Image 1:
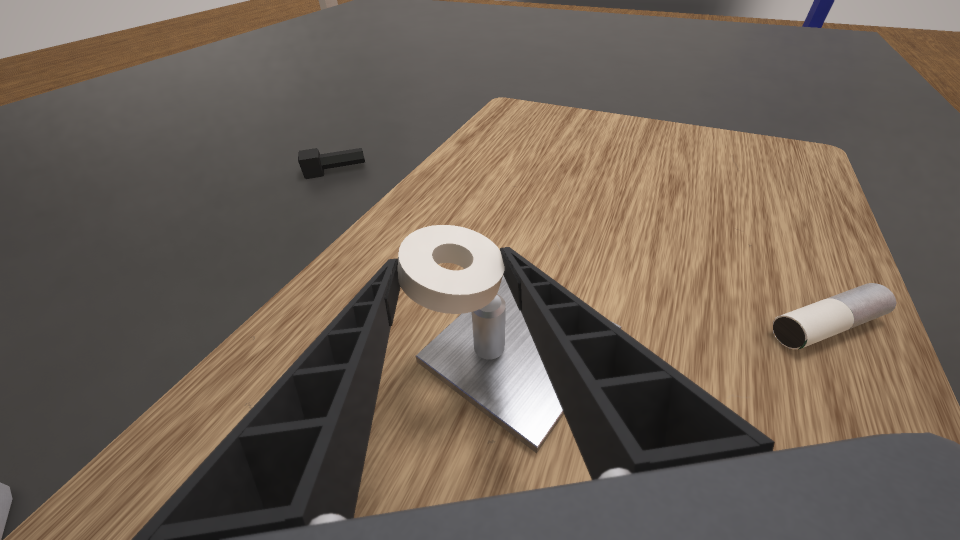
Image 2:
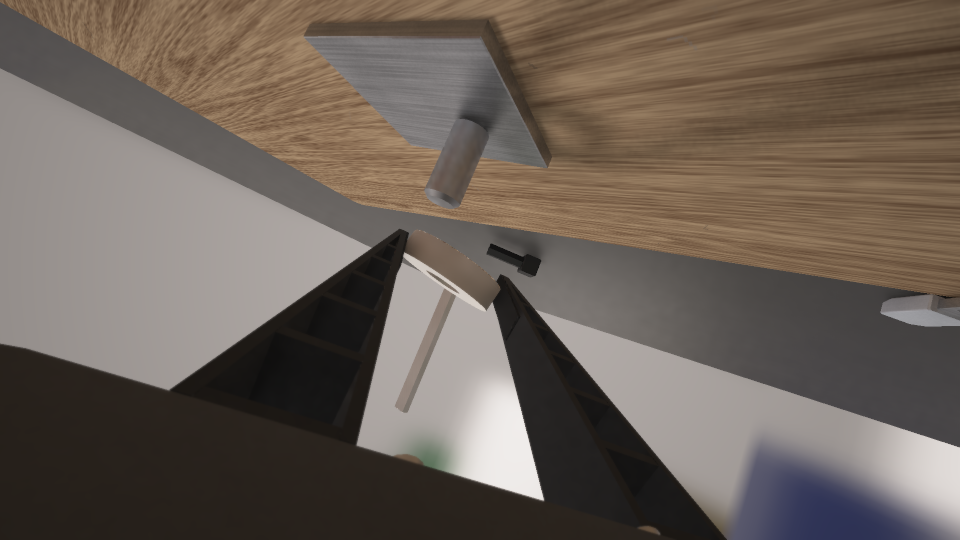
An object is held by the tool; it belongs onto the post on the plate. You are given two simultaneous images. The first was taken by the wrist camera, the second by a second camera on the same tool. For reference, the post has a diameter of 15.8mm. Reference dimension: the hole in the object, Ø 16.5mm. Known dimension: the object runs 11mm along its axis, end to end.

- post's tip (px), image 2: (440, 202)
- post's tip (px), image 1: (488, 302)
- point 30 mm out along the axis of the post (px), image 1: (487, 252)
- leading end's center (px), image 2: (457, 260)
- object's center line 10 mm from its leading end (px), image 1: (452, 257)
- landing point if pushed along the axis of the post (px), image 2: (475, 219)
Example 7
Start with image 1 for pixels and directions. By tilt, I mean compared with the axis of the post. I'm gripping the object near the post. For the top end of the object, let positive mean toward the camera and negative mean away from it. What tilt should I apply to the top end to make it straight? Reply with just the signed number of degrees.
2
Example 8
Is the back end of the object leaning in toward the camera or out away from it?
away
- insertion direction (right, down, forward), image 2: [0.37, -0.92, 0.14]
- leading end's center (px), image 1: (449, 275)
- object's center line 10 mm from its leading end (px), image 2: (443, 280)
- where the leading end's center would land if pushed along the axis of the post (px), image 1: (452, 306)
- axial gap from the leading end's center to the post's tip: 19.0 mm
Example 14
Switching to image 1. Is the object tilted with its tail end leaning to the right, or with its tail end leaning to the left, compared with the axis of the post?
right
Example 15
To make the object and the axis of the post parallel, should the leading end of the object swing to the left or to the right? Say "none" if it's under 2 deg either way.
right
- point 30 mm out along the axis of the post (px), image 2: (410, 270)
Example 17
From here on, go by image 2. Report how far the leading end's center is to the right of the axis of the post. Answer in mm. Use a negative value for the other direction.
15.9
